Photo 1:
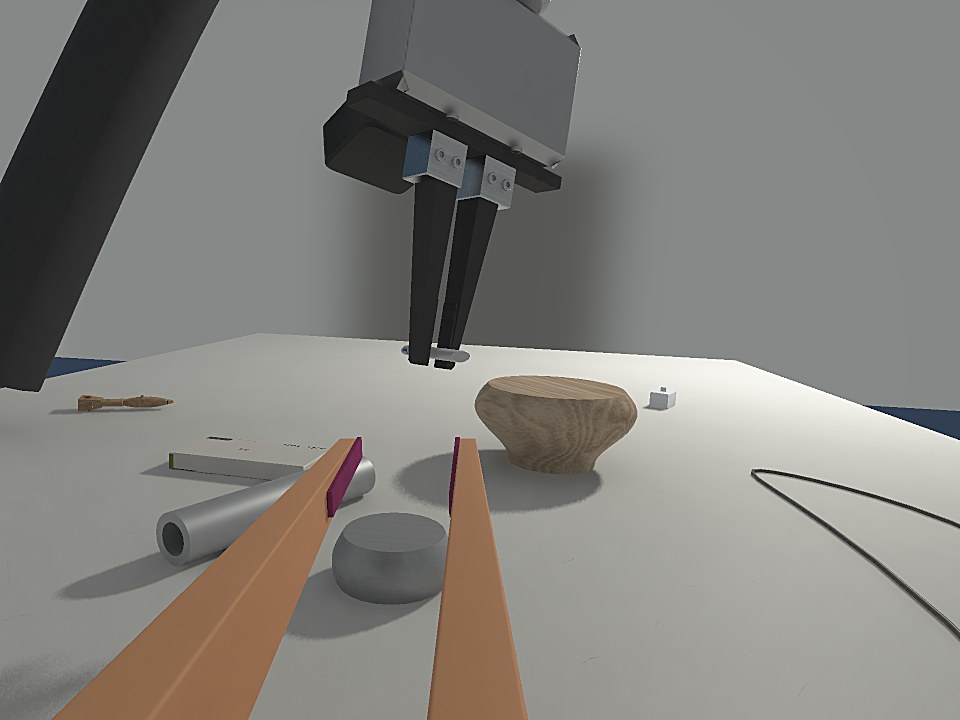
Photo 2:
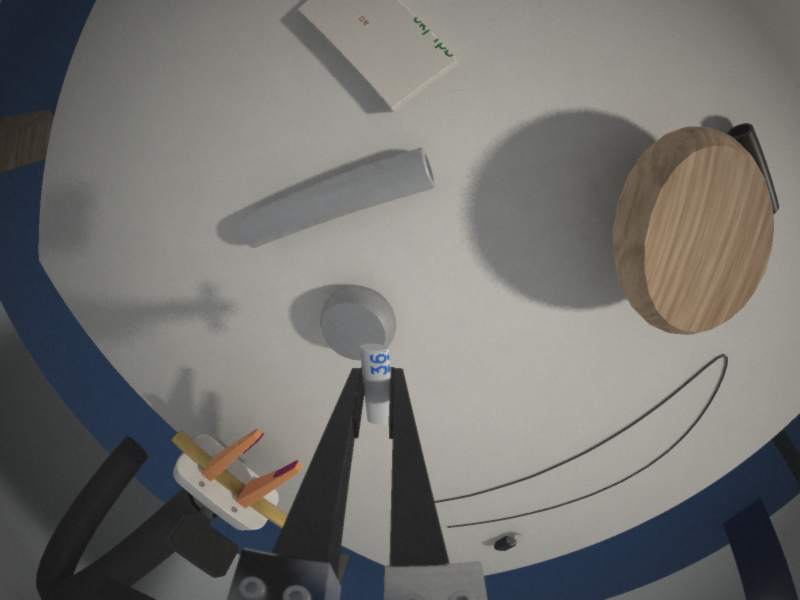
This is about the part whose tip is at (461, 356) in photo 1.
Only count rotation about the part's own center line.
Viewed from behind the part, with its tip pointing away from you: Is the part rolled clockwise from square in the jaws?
yes

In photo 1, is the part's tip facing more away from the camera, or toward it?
toward
